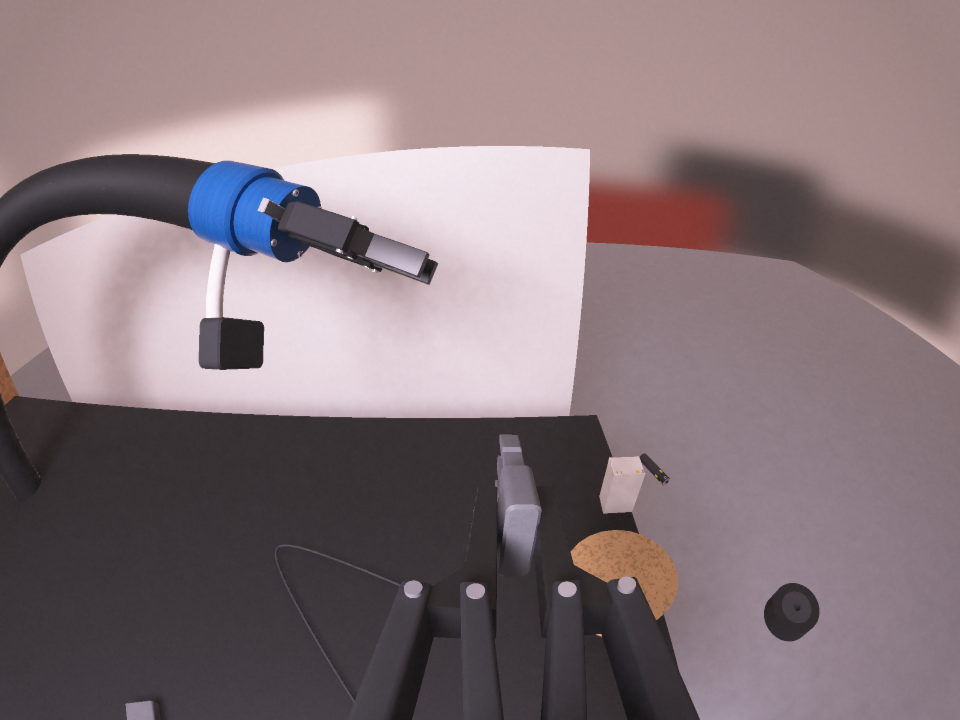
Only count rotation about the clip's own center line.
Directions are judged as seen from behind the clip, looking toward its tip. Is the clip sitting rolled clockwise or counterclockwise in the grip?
Clockwise
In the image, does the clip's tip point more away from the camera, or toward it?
Away
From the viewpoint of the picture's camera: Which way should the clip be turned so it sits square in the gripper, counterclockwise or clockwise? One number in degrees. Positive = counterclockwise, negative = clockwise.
4
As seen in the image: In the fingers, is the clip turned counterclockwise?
No
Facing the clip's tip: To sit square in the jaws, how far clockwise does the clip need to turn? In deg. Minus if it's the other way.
4
